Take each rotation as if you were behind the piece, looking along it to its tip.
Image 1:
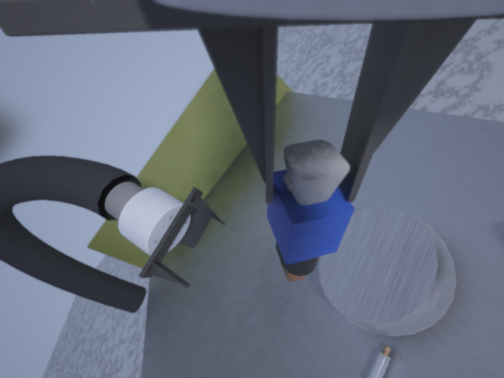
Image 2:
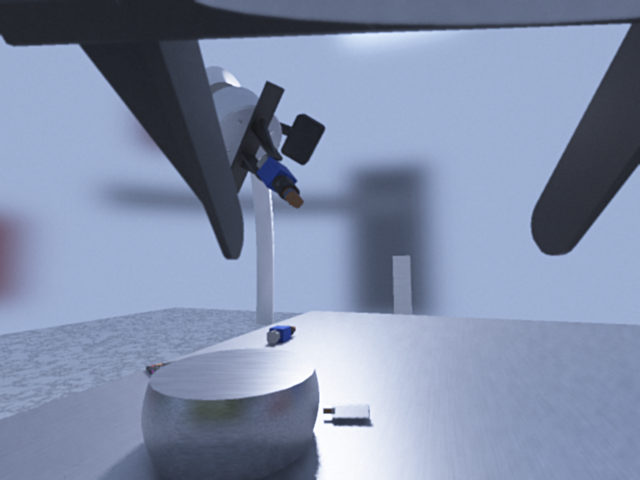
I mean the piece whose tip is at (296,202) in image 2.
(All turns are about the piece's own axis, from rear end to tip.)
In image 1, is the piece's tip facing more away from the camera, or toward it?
Away
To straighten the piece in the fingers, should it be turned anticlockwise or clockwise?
Clockwise
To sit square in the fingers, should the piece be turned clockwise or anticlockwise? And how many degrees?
Clockwise, 16.1°
